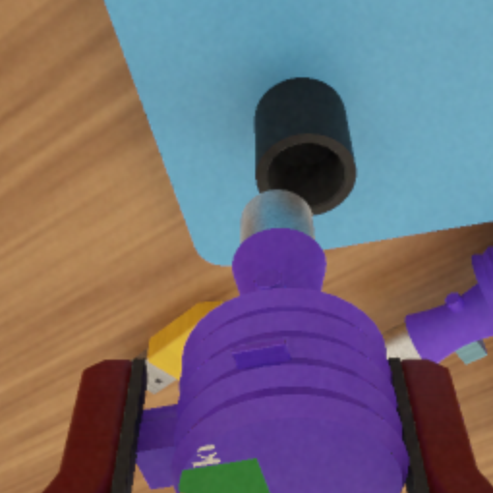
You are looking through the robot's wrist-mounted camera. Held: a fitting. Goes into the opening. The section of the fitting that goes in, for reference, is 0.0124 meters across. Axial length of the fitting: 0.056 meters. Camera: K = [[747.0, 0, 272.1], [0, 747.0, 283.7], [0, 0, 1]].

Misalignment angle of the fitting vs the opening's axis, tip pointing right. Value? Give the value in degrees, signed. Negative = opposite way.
-0.2
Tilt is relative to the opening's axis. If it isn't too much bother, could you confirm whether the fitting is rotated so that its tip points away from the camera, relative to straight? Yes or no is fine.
Yes
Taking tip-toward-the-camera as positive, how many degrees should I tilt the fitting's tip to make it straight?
4.6 degrees
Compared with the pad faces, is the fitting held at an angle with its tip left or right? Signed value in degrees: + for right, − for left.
0.0
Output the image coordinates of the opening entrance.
[306, 177]
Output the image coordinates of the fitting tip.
[276, 218]
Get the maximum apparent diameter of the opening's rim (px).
77
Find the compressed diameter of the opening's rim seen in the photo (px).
63
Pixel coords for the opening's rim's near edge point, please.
[304, 144]
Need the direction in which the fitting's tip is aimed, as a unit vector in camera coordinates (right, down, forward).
[-0.03, -0.63, 0.77]
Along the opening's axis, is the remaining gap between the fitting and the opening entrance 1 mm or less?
No
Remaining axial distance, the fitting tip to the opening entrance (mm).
11 mm
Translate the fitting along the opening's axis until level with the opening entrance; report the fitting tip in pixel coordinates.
[274, 182]
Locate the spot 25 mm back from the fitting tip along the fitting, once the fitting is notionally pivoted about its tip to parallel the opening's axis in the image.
[281, 324]
